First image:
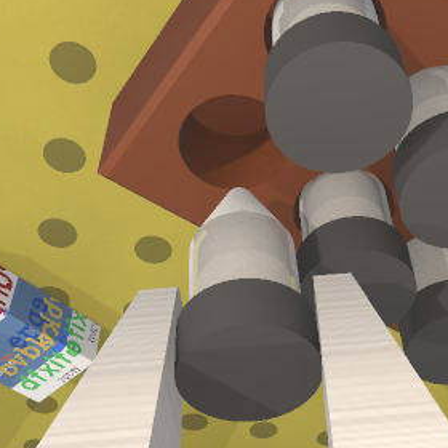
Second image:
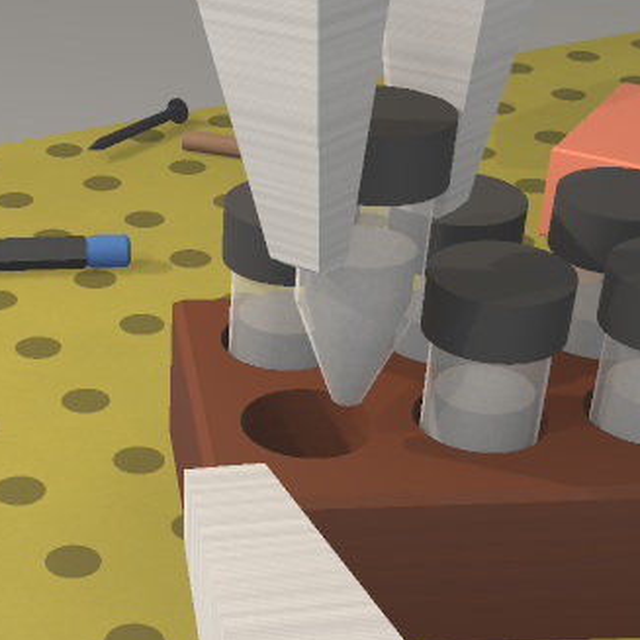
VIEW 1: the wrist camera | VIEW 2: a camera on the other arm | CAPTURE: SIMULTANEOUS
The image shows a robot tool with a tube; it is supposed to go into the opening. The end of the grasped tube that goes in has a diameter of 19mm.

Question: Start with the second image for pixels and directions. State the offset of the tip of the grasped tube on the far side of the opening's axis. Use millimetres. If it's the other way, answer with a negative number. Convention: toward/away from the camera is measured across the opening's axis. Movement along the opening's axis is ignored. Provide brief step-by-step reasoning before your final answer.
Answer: The second image: tip at (346, 398), opening at (307, 422)
The first image: tip at (239, 197), opening at (234, 144)
Let g be the gap along the axis, d the offset away from the second image's camera, and s the offset to the right in the second image
s ≈ 5.8 mm
In the second image it looks 4.2 mm out along the axis: 0.86 g + 0.51 d - 0.01 s = 4.2
In the first image it looks 10.1 mm out along the axis: 0.55 g - 0.58 d + 0.61 s = 10.1
Solving: g = 7.5 mm, d = -4.2 mm
So: -4.2
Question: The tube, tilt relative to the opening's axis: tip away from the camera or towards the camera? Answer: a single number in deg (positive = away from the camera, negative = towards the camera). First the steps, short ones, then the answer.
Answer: If it were straight, the tube would be seen about 60° from end-on
It's seen about 62° from end-on
Its back end leans 62 - 60 = 2° away from the camera, so its tip points towards the camera
So: -2
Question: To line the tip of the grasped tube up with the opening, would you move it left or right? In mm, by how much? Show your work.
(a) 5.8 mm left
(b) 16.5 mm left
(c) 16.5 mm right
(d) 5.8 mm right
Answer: Tip at (346, 398), opening at (307, 422)
Gap along the axis ≈ 7.5 mm
Pushed straight in, it lands at (342, 439)
Its miss has a component of 36.4 px right
Scale that way ≈ 6.24 px/mm
Offset = 36.4 / 6.24 = 5.8 mm
So: a
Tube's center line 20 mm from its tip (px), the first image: (243, 263)
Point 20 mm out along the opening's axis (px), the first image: (234, 207)
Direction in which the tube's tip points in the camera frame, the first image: [-0.11, -0.69, 0.71]
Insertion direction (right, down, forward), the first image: [-0.07, -0.71, 0.70]
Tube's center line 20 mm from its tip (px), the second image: (359, 281)
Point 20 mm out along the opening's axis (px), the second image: (316, 312)
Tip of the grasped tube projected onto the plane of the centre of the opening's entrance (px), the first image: (239, 175)
